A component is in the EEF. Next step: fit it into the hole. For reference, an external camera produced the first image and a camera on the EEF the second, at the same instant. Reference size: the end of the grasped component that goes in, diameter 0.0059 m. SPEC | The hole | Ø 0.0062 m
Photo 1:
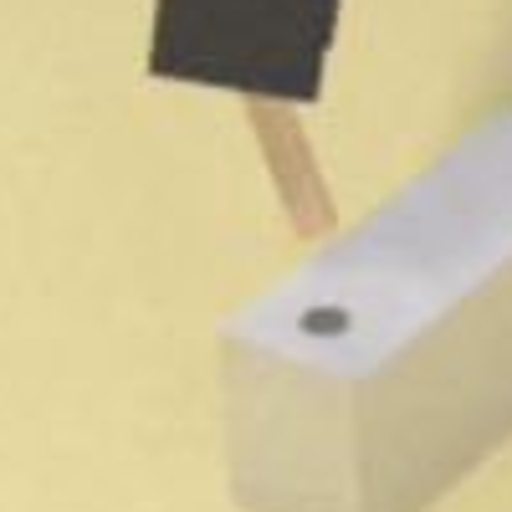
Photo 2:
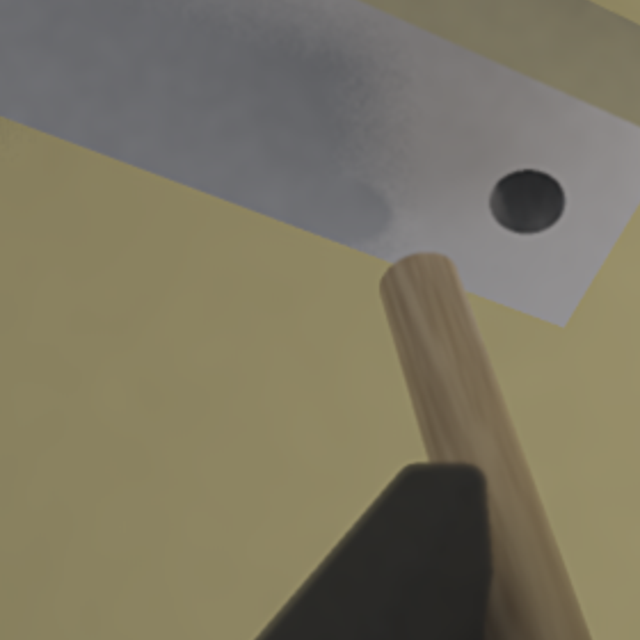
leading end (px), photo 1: (315, 222)
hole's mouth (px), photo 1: (325, 321)
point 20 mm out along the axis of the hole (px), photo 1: (317, 178)
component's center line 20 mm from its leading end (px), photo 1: (271, 110)
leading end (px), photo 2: (418, 282)
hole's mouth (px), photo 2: (527, 202)
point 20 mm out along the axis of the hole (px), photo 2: (519, 335)
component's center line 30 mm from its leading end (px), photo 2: (519, 589)
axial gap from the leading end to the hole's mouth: 8.6 mm
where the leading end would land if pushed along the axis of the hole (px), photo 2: (429, 227)
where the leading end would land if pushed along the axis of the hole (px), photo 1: (318, 282)
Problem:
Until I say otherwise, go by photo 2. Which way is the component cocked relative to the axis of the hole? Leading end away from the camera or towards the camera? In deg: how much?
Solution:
towards, 8°
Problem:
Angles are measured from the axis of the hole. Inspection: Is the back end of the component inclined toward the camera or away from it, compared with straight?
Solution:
The back end is inclined 8° away from the camera.
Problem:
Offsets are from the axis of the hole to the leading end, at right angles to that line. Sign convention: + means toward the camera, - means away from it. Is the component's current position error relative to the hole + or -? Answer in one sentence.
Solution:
The error is -.
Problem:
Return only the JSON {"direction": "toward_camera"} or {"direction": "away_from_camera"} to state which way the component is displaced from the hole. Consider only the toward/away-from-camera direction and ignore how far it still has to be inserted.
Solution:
{"direction": "away_from_camera"}
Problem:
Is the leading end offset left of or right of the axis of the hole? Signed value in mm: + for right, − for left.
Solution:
-7.6
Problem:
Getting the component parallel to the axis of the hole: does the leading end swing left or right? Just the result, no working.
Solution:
right
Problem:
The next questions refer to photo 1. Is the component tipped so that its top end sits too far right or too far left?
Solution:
left
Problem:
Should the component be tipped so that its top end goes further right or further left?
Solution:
right
